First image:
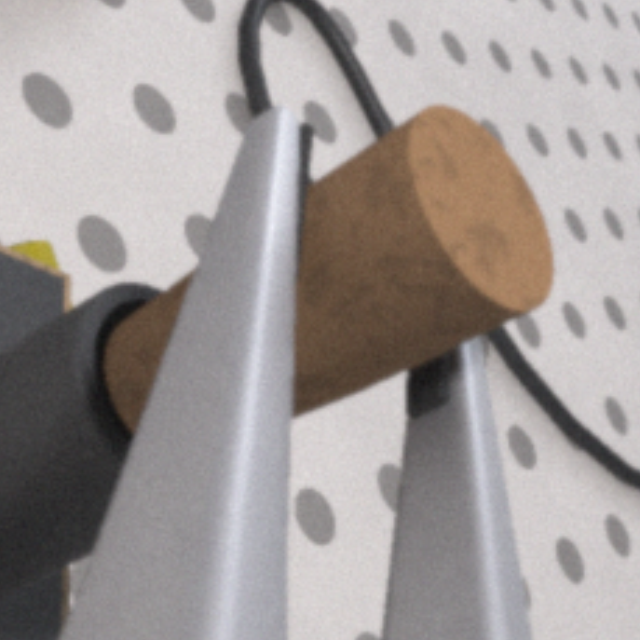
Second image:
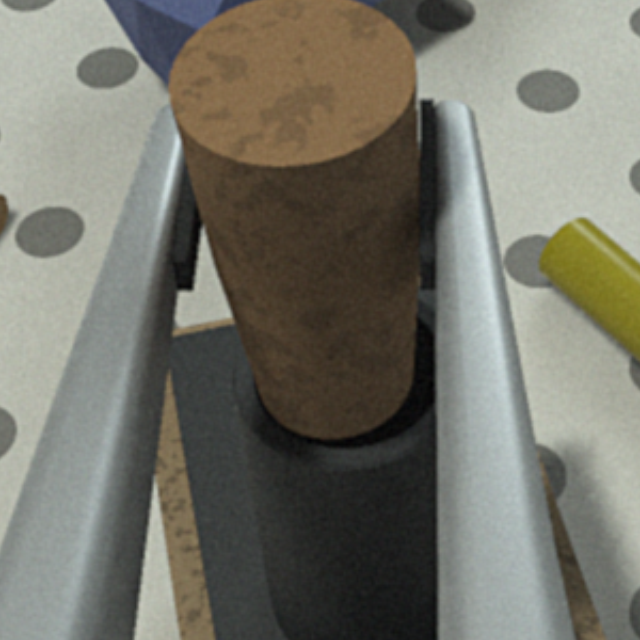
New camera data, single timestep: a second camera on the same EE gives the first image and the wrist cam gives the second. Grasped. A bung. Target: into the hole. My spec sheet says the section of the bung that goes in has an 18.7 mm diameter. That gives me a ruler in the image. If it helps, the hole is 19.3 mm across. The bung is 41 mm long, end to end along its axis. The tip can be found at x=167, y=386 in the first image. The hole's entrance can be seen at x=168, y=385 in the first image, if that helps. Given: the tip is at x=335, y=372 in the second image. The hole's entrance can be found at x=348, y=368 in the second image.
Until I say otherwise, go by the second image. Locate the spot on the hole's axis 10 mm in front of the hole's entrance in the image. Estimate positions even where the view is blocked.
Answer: x=343, y=305
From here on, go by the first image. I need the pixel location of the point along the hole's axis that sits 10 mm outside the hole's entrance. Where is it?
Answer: x=238, y=346
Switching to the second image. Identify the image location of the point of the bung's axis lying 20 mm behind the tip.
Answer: x=316, y=243
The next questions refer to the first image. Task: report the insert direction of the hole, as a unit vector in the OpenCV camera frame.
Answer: [-0.79, 0.43, 0.45]
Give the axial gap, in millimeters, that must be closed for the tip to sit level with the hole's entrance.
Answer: 1.5 mm
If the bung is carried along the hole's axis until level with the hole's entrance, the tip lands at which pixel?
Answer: x=156, y=391
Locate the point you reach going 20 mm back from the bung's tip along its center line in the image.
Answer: x=310, y=305
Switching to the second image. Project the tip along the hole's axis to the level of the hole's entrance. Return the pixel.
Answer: x=336, y=380
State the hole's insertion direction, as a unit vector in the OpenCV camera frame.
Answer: [0.01, 0.69, 0.72]
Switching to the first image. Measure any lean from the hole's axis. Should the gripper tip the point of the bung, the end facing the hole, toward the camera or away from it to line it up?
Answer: Toward the camera
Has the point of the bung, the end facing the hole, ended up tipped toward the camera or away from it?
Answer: Away from it
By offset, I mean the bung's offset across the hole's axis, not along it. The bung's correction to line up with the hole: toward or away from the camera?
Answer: Away
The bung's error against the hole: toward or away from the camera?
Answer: Toward
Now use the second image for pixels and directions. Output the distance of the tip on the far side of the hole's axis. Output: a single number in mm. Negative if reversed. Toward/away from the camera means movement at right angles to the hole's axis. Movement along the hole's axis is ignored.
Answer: -1.4
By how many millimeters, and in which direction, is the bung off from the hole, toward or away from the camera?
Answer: 1.4 mm toward the camera
